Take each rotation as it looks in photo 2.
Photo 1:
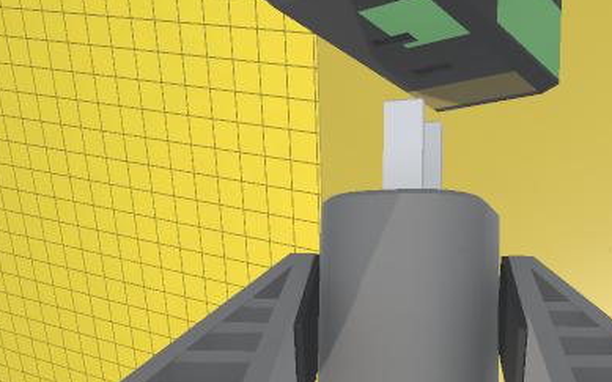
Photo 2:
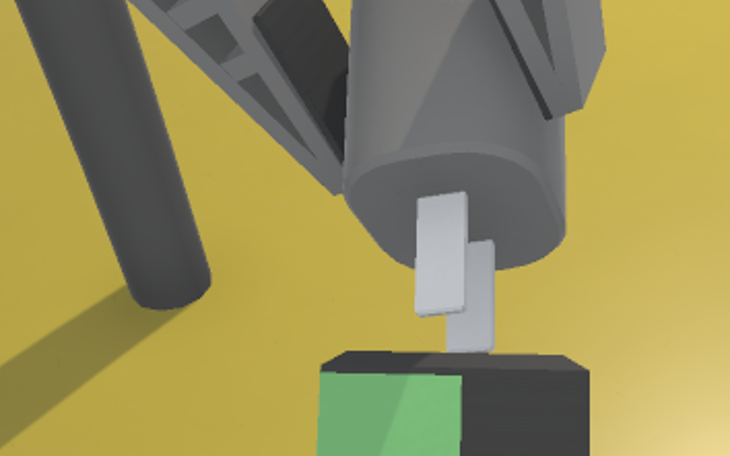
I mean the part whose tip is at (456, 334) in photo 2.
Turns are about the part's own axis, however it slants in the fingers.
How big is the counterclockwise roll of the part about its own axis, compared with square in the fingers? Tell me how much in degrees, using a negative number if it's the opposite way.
-15
